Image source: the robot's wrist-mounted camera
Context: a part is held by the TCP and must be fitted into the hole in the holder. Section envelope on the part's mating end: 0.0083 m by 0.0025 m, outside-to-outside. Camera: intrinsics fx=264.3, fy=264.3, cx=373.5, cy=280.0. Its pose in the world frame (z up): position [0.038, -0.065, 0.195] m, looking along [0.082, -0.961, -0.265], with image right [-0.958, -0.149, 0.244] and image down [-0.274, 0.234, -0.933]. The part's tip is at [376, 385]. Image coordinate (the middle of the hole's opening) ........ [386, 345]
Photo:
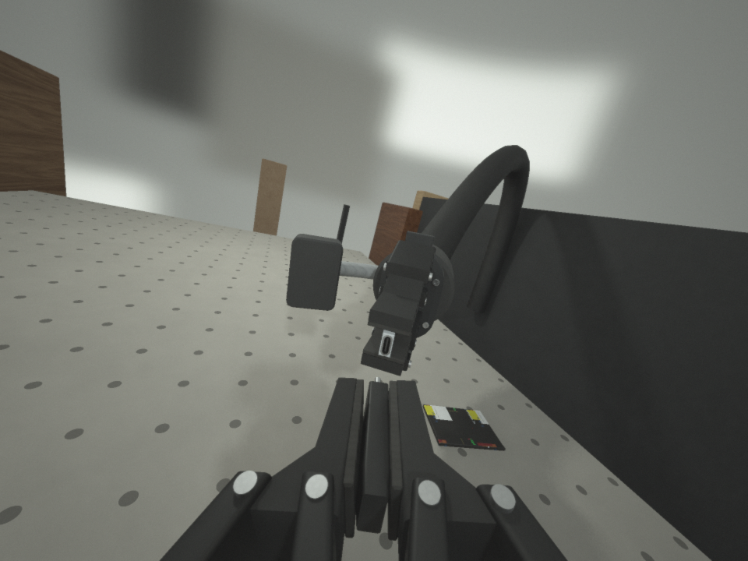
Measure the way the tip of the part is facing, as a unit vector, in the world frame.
[0.12, -0.99, 0.01]
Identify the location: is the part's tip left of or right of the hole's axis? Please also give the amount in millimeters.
1 mm left
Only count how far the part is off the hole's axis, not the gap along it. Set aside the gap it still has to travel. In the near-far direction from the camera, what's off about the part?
It's too far from the camera.
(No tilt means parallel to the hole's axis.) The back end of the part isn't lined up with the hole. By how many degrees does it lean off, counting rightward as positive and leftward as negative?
+7°
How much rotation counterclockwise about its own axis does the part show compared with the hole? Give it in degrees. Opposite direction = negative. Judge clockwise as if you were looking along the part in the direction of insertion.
+2
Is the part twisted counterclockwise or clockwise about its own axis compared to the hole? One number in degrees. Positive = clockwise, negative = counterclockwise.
-2
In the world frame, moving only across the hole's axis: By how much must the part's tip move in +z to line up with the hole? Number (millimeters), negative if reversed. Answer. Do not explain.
+9
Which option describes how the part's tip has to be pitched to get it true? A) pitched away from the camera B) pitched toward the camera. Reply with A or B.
A
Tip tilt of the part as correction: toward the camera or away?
As correction, the tip should be tilted 6° away from the camera.
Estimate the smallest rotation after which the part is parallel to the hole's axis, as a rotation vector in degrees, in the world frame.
[5, 1, -7]
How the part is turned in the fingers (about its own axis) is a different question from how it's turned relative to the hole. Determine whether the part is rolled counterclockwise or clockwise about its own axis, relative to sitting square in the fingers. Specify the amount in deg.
7 degrees clockwise
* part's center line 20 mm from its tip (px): [375, 425]
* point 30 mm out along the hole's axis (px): [379, 378]
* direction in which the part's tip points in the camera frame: [0.03, -0.28, 0.96]
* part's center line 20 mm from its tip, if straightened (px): [369, 418]
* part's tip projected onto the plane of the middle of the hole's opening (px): [381, 361]
